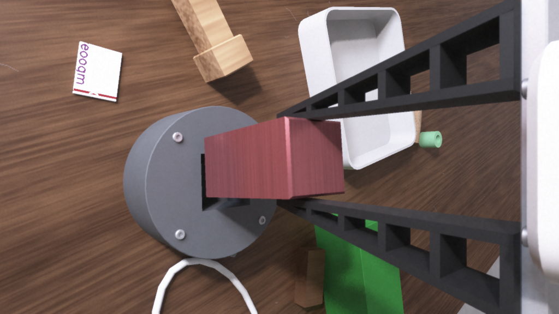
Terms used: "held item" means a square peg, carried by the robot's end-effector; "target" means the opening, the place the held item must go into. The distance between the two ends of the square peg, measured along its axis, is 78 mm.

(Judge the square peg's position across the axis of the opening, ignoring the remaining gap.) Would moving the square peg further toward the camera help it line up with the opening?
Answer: No
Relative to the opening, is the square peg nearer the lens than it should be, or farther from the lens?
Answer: Nearer
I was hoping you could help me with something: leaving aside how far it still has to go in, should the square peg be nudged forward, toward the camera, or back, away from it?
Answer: back
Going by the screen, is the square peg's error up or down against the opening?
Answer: The error is up on the screen.
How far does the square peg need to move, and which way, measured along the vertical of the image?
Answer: 9 mm toward the bottom
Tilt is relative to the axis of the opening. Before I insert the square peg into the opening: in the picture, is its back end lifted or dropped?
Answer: Lifted
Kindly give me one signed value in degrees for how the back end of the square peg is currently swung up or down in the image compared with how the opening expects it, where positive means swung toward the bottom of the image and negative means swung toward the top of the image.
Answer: -4°
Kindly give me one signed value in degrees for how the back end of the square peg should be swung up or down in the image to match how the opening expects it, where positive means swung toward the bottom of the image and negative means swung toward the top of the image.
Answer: +4°
